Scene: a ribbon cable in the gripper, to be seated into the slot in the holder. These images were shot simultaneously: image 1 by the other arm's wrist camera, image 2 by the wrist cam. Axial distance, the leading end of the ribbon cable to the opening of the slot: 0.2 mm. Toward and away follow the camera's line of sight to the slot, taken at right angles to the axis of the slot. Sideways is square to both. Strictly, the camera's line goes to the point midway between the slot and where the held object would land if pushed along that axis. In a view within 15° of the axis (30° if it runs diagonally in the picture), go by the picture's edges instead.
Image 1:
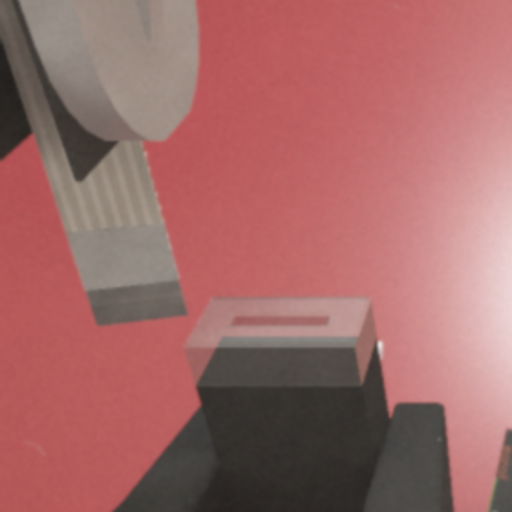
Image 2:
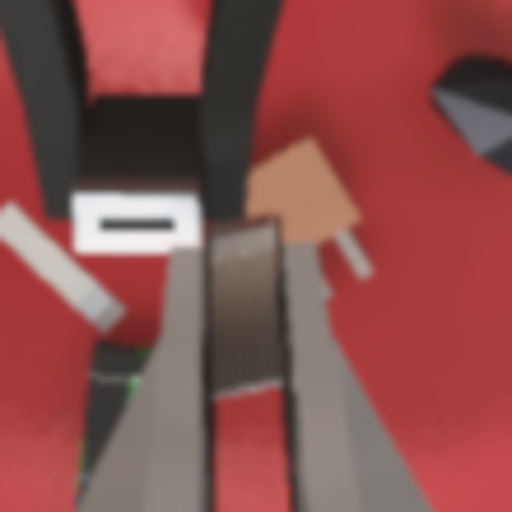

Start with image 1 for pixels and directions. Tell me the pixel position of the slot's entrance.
[279, 318]
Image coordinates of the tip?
[143, 319]
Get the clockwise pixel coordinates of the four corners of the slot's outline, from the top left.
[234, 313], [329, 313], [326, 323], [229, 323]
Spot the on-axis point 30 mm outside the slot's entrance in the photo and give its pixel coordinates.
[209, 7]
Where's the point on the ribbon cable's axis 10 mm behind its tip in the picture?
[115, 226]
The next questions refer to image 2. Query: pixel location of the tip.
[240, 221]
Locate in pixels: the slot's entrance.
[136, 224]
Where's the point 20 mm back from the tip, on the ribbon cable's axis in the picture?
[242, 296]
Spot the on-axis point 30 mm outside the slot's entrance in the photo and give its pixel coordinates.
[123, 329]
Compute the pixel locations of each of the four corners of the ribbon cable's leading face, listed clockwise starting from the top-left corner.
[208, 226], [270, 212], [272, 216], [209, 231]
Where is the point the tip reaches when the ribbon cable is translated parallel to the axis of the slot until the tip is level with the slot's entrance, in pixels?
[240, 221]
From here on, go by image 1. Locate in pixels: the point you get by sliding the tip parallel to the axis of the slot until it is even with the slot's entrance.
[143, 321]
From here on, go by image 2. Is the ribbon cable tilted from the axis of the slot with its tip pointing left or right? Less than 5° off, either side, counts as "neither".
neither
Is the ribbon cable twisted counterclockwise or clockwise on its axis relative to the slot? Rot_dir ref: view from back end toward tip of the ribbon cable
counterclockwise
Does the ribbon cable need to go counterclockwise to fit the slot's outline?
No
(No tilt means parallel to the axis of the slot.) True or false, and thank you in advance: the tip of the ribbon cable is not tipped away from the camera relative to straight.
True
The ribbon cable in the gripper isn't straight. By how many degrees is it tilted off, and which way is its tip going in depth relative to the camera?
3°, tip toward the camera
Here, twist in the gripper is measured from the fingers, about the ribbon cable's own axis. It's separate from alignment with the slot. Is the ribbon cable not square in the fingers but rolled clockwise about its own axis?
no
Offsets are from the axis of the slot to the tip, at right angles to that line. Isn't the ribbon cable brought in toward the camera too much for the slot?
Yes
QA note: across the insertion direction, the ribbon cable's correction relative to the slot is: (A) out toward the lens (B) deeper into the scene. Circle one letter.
B
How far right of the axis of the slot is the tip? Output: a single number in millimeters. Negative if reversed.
+13.3
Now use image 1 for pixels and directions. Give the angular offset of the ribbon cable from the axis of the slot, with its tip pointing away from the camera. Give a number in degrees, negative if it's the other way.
-3
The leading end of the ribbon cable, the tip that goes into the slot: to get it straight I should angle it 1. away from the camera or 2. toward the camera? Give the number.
1
